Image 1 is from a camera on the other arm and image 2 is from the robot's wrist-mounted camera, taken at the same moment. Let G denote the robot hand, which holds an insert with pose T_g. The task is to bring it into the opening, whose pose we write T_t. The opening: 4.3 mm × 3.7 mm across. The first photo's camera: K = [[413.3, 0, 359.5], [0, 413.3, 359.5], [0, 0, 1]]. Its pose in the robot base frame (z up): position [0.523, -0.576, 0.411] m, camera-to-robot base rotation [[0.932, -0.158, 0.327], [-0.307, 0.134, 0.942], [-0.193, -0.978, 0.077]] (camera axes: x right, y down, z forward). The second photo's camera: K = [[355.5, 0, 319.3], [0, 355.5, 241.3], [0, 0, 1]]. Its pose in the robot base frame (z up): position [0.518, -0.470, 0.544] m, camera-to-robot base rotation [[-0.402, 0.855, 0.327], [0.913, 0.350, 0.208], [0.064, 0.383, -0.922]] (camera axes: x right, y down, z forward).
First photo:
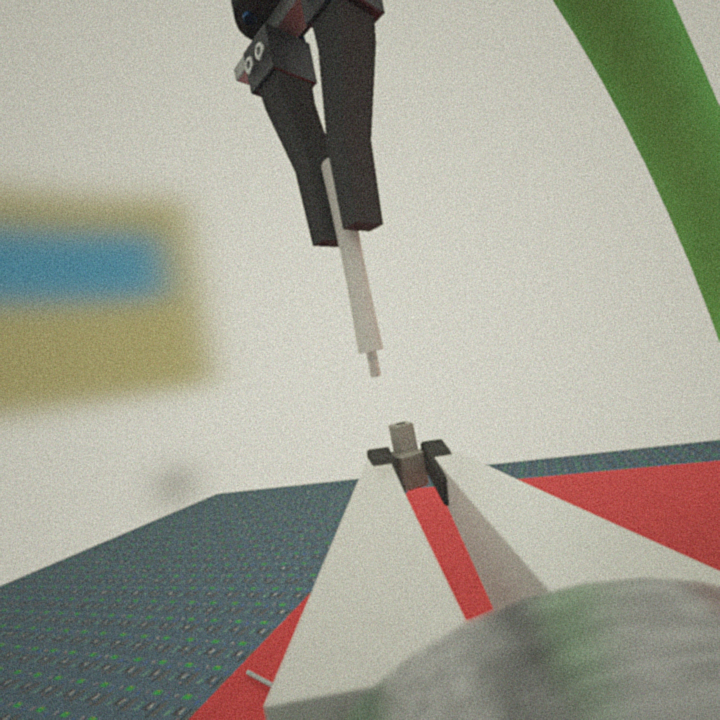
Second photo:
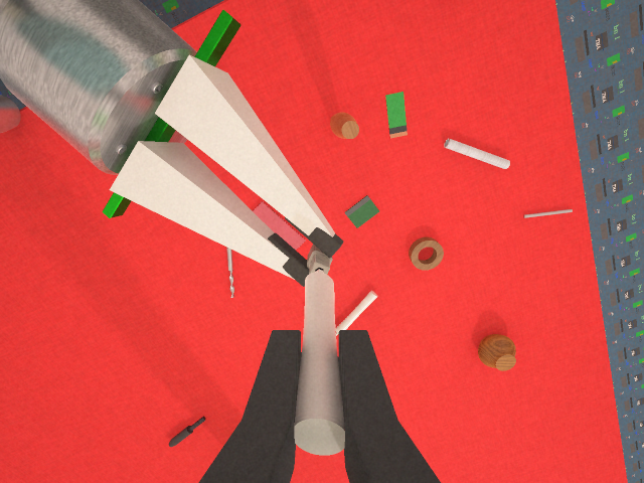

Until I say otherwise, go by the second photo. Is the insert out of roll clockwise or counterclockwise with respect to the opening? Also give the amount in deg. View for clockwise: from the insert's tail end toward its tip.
Hard to tell from this view: probably between 22 deg clockwise and 8 deg counterclockwise. A closer look or another angle would help.

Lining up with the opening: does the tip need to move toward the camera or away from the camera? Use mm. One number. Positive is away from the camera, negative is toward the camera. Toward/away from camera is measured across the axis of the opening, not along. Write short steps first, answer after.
The second photo: tip at (319, 273), opening at (319, 271)
The first photo: tip at (376, 376), opening at (400, 423)
Let g be the gap along the axis, d the offset away from the second photo's camera, and s the offset to the right in the second photo
s ≈ 0.0 mm
In the second photo it looks 0.7 mm out along the axis: 0.41 g + 0.91 d = 0.7
In the first photo it looks 18.1 mm out along the axis: 0.98 g + 0.13 d + 0.12 s = 18.1
Solving: g = 19.5 mm, d = -8.0 mm
=> 8.0

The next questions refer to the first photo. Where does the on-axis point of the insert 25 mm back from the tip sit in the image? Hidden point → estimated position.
(362, 309)

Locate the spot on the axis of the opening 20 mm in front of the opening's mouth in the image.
(390, 371)

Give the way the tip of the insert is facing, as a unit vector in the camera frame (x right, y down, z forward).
[0.19, 0.98, 0.01]

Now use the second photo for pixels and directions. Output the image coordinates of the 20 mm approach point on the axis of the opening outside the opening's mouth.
(319, 291)

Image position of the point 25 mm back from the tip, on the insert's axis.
(319, 303)

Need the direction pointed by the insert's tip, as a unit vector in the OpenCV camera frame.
[0.00, -0.33, 0.94]

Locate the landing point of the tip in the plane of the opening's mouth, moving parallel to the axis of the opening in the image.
(319, 255)

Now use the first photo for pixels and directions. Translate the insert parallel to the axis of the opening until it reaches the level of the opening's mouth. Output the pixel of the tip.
(386, 429)

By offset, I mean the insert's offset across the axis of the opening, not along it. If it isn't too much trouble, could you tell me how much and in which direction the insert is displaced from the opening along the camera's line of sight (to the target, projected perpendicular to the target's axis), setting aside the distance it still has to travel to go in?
5.6 mm toward the camera

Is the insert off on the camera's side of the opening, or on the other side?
the camera's side
